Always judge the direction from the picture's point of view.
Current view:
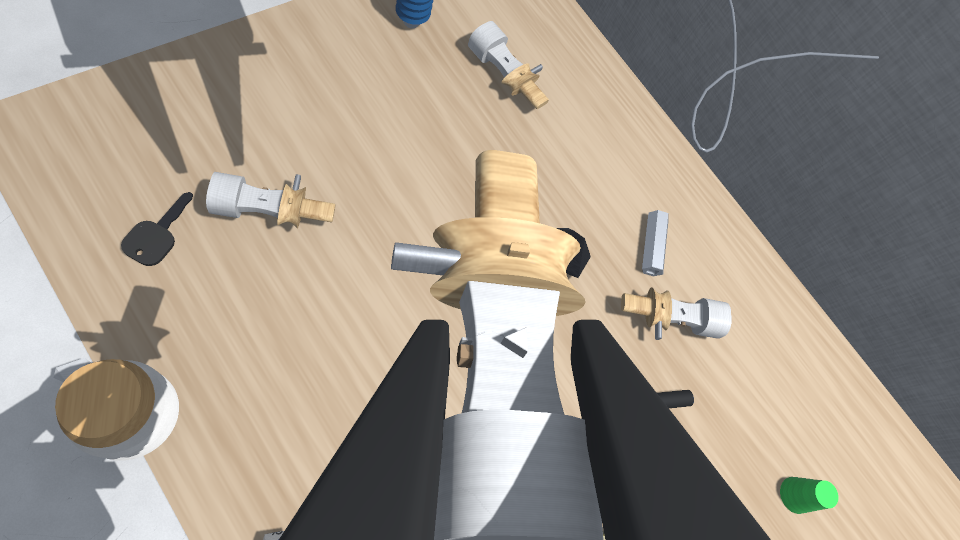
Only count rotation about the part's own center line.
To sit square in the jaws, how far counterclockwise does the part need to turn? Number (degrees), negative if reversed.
13
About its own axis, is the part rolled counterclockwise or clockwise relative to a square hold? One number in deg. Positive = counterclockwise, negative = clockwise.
-13
